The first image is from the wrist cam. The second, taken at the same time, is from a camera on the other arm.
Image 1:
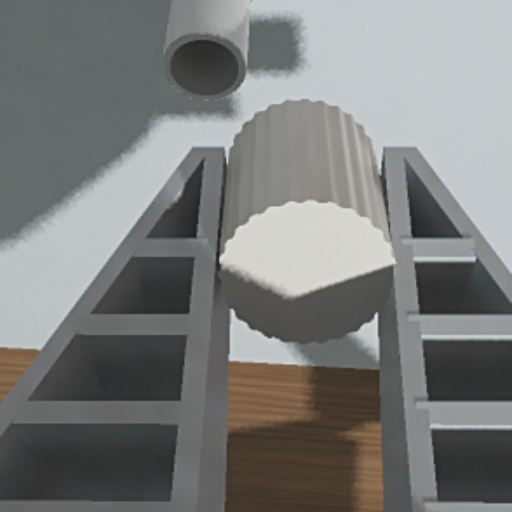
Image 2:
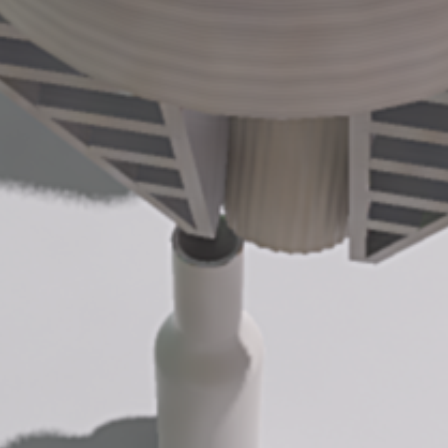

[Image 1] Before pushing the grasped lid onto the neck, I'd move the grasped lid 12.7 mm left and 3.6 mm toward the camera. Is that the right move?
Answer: No. Tilt the grasped lid's rear end 14° away from the camera, pivoting on its leading end. Then make that move, and push it straight on.
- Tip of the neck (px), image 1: [204, 68]
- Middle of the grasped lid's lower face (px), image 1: [301, 166]
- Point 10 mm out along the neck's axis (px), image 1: [199, 118]
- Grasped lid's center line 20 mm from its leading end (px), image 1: [306, 260]
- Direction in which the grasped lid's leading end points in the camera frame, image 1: [-0.01, -0.56, 0.83]
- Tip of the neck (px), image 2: [207, 238]
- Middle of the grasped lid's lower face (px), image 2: [289, 213]
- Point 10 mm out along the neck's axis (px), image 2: [207, 192]
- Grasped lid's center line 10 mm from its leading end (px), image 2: [297, 151]
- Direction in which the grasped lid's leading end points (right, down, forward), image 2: [-0.08, 0.76, 0.65]
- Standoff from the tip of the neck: 13.7 mm
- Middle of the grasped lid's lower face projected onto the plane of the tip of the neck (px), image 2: [285, 276]
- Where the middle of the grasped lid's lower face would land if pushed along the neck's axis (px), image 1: [301, 95]
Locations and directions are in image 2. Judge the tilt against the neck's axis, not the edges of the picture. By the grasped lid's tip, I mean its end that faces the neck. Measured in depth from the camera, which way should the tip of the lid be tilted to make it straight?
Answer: Away from the camera
